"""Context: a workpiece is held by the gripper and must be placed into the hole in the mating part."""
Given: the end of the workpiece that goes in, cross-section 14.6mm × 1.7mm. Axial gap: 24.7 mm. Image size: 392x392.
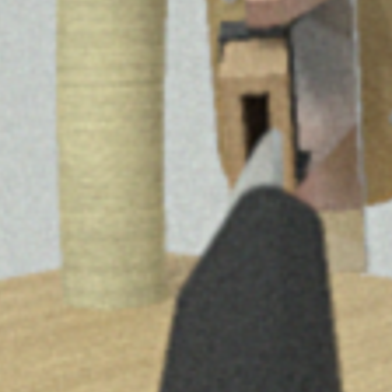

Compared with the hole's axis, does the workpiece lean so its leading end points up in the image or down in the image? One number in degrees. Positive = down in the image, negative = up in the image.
0
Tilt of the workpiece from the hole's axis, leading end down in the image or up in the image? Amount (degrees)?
0°
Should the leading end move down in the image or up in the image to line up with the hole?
Down
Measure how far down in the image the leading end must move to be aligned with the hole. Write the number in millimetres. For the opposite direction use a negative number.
2.8
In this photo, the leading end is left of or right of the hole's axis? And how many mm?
Left, 0.4 mm
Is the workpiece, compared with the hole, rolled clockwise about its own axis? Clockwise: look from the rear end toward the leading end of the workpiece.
Yes
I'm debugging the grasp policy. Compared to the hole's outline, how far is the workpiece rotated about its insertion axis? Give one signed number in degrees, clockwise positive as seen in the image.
36°
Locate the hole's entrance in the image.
(258, 141)
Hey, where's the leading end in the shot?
(254, 156)
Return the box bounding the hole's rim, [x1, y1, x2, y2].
[239, 91, 276, 190]
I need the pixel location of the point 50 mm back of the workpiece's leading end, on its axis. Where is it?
(250, 238)
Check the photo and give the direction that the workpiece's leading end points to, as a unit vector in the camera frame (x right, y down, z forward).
[0.06, -0.37, 0.93]
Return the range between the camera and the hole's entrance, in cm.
28.2 cm
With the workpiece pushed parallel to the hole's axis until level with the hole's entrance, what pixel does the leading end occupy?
(256, 126)
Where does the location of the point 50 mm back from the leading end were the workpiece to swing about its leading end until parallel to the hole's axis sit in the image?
(250, 238)
